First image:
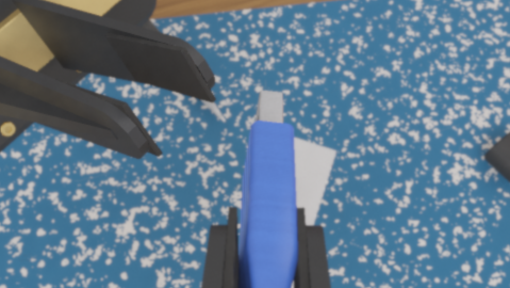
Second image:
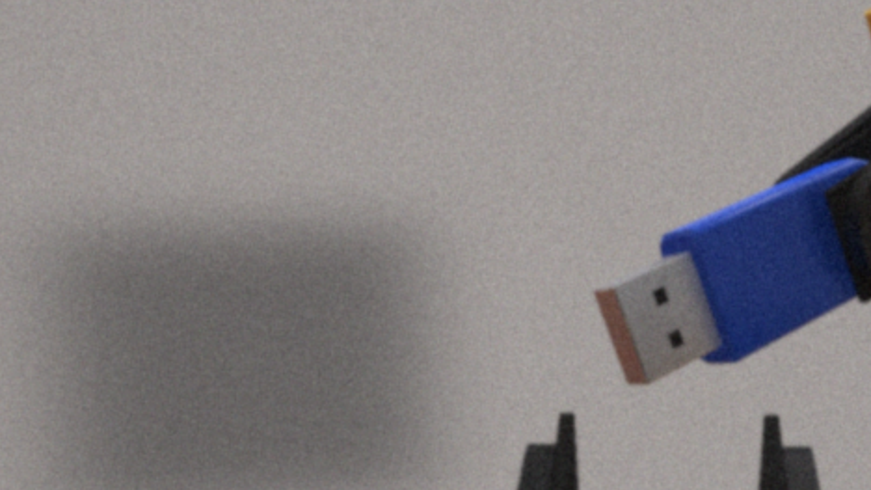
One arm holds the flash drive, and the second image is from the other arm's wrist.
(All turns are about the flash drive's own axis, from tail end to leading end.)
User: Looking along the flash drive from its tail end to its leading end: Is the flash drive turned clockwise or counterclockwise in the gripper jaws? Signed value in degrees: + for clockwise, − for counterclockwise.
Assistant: 8
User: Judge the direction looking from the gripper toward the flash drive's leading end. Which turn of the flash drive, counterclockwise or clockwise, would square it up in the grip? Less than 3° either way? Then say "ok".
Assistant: Counterclockwise
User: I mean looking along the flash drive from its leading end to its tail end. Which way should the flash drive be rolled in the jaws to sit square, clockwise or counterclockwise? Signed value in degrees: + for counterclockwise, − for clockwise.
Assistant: -8
